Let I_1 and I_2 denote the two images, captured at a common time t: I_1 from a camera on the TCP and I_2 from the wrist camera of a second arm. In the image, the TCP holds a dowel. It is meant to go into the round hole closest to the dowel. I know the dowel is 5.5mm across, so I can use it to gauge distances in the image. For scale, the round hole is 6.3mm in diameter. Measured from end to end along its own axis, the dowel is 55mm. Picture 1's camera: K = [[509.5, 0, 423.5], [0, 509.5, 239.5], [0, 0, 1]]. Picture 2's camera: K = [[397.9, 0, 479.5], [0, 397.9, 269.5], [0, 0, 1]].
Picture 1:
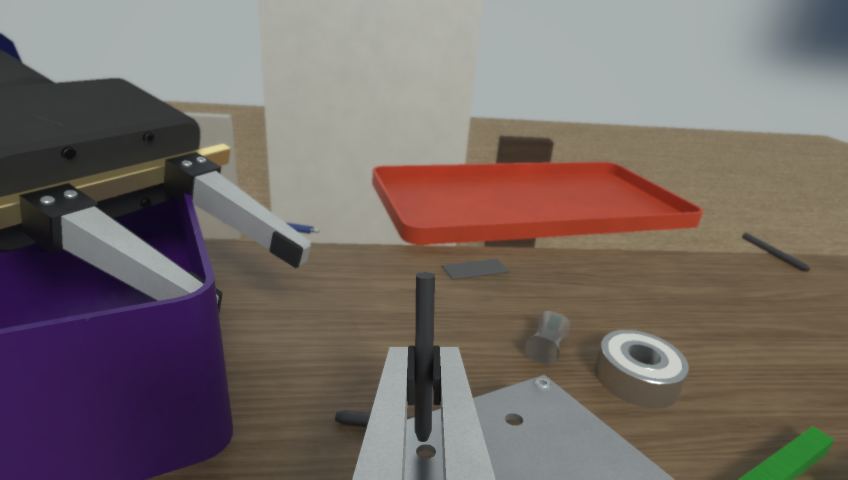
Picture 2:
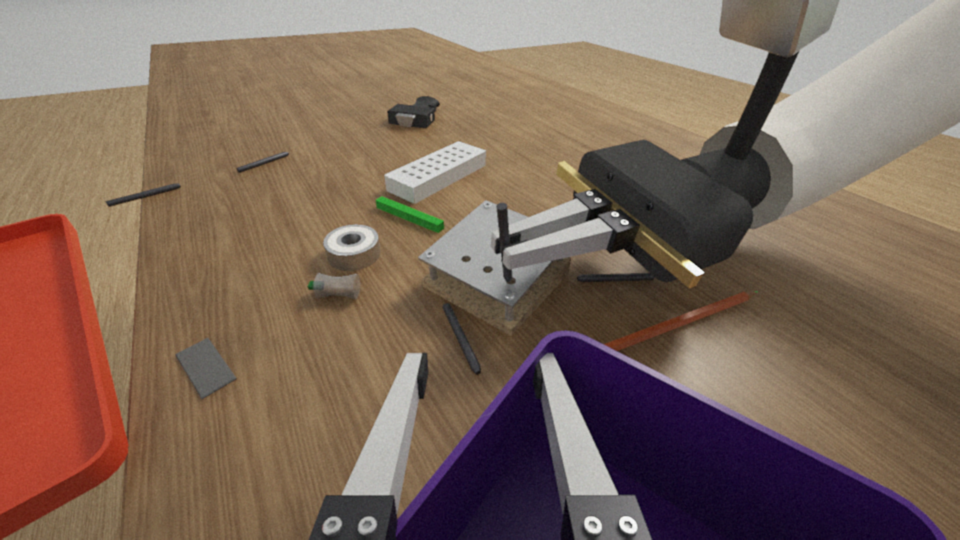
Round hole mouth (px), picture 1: [426, 451]
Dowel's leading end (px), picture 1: [422, 438]
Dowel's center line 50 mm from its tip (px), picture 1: [425, 290]
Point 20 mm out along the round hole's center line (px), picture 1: [427, 398]
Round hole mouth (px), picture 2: [510, 280]
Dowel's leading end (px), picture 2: [508, 279]
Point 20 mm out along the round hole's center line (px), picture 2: [511, 256]
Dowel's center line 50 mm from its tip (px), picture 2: [502, 213]
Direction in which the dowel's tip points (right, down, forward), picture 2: [0.11, 0.68, 0.73]
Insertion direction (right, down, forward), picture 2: [0.05, 0.70, 0.71]
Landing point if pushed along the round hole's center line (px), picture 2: [508, 283]
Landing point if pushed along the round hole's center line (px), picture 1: [422, 445]

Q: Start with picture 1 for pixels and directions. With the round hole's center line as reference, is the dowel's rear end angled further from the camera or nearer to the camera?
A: Further

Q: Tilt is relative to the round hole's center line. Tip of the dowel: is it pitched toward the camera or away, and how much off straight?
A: Toward, 4°

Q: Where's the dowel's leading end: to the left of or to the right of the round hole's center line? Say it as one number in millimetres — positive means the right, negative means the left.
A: -1

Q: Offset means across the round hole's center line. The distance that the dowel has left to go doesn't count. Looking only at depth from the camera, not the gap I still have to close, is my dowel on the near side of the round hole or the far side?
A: It's on the far side.

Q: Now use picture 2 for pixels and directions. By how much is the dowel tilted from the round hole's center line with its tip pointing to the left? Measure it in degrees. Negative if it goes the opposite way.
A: -3

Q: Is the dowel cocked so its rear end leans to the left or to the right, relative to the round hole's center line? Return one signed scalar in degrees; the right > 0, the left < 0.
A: -3

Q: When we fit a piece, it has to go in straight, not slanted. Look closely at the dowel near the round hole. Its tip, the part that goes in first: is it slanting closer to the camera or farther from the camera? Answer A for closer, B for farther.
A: B

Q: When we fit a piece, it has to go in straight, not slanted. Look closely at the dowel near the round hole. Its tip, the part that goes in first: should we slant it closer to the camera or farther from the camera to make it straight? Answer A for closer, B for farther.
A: A
